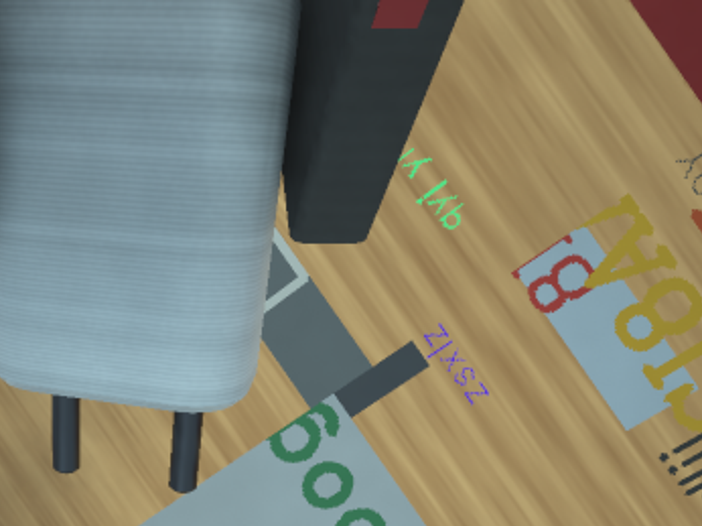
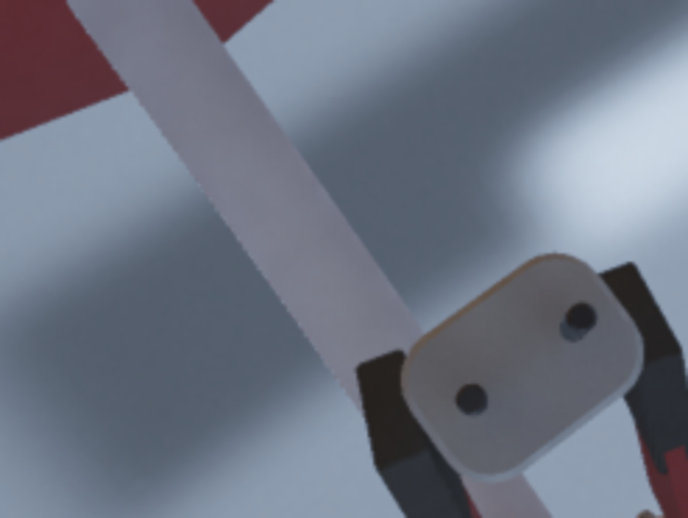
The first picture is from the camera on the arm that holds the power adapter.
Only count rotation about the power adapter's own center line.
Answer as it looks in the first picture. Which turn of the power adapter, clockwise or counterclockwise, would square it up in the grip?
counterclockwise

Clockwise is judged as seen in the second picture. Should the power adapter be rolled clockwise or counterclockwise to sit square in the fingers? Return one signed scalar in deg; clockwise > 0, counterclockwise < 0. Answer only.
16
